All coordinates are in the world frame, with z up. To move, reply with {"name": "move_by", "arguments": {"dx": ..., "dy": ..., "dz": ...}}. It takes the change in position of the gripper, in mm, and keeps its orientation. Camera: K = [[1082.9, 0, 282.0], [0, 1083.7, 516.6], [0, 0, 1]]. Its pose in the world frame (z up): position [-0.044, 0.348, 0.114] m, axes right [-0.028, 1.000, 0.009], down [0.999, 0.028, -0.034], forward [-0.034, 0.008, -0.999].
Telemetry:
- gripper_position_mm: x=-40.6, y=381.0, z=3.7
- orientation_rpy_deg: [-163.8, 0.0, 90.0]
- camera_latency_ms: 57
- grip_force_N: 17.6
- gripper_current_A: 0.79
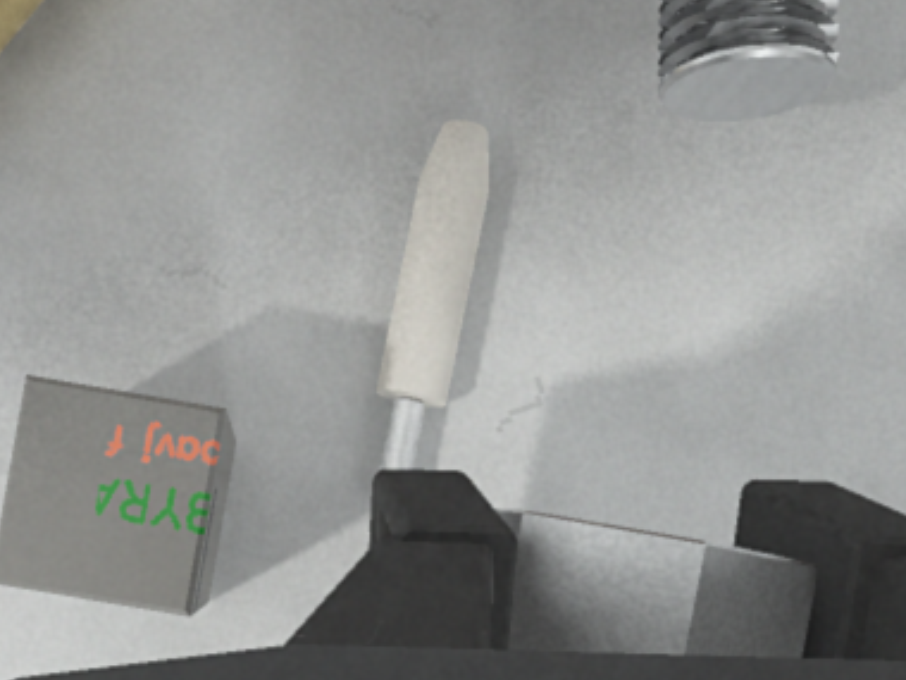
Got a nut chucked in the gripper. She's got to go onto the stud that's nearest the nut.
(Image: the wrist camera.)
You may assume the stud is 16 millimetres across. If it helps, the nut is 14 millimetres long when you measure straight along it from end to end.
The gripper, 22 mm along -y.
{"name": "move_by", "arguments": {"dx": 0.0, "dy": -22.0, "dz": 0.0}}
